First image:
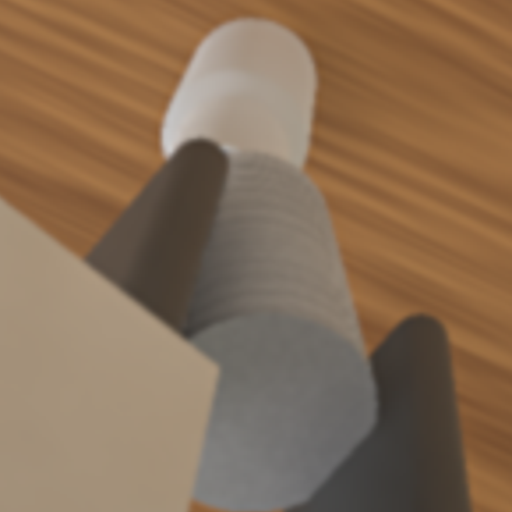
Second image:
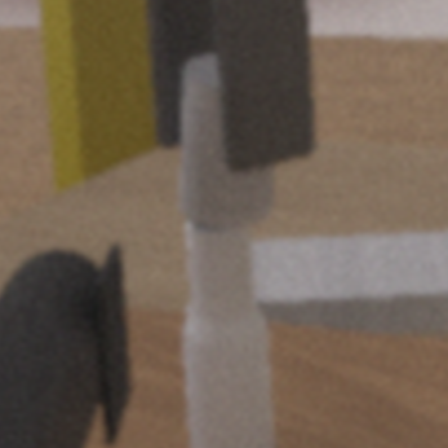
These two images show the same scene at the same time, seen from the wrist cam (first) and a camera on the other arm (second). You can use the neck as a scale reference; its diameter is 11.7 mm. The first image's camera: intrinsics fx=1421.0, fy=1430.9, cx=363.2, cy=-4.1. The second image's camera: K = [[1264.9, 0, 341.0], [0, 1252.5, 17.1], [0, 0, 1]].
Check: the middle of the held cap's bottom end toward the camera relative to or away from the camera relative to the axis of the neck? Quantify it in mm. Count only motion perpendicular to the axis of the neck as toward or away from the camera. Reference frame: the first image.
0.8 mm away

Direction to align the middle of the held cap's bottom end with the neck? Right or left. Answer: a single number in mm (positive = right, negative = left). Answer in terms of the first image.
-2.6

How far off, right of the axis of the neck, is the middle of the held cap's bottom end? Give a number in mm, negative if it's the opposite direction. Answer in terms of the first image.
2.6

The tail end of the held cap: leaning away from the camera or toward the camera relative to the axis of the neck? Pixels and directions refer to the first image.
away

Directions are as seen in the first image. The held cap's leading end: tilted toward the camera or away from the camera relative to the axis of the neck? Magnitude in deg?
6° toward
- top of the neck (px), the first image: (215, 207)
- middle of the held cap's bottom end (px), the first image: (237, 234)
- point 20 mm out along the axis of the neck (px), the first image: (188, 295)
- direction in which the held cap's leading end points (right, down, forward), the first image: [-0.15, -0.33, 0.93]
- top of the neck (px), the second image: (218, 221)
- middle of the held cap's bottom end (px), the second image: (226, 207)
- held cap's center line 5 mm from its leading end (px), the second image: (227, 182)
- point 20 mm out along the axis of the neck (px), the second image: (211, 114)
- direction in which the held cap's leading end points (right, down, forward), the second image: [-0.07, 0.95, 0.32]
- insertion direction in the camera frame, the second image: [0.05, 0.99, 0.15]
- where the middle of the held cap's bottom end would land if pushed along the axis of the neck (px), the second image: (227, 224)
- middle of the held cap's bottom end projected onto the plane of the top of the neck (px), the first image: (240, 222)

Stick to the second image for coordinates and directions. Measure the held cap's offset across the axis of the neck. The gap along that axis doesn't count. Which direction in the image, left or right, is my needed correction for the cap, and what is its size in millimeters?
Left, 1.7 mm

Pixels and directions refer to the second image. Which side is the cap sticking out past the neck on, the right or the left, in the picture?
right
